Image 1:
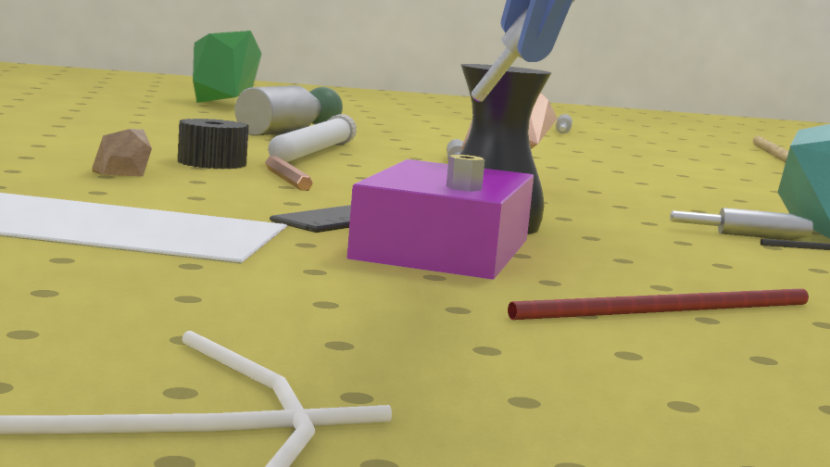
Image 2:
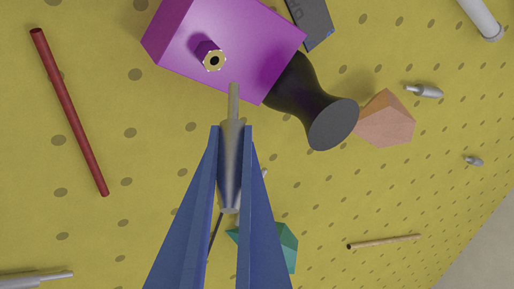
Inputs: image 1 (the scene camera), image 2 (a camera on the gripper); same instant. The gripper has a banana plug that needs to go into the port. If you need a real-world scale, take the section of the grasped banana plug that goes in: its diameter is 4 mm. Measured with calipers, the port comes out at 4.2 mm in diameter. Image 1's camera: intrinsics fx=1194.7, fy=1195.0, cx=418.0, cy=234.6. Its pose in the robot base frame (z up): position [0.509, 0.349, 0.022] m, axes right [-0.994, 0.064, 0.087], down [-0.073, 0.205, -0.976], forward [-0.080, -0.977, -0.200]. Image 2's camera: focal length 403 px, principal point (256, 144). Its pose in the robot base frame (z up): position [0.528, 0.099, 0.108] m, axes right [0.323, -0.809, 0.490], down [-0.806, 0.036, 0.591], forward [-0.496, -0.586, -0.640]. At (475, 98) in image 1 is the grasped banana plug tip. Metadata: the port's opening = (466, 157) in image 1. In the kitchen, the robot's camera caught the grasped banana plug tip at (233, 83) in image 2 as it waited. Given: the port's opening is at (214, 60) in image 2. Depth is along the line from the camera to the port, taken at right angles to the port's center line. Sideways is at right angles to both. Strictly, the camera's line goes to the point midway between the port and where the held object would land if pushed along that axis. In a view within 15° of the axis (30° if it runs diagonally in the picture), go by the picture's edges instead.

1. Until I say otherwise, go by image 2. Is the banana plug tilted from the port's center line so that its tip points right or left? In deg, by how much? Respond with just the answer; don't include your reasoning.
Right, 35°
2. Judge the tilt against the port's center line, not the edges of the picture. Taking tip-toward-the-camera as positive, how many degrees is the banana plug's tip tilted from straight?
2 degrees
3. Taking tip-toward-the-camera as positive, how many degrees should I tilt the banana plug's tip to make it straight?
-2 degrees
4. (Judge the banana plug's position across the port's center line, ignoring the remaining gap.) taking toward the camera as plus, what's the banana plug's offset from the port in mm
-1.0 mm
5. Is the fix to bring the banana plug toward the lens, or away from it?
Toward the lens, 1.0 mm.
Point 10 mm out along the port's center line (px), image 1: (470, 122)
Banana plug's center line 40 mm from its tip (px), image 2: (230, 183)
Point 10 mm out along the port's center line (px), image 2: (225, 72)
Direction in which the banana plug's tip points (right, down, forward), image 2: [0.00, -0.88, 0.47]
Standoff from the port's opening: 16.7 mm
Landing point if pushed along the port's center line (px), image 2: (215, 63)
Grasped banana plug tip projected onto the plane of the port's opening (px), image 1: (470, 157)
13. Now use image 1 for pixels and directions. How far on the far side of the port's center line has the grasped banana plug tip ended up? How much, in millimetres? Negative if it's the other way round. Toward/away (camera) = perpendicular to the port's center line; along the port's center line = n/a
0.6
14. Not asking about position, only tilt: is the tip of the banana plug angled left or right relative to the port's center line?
Left
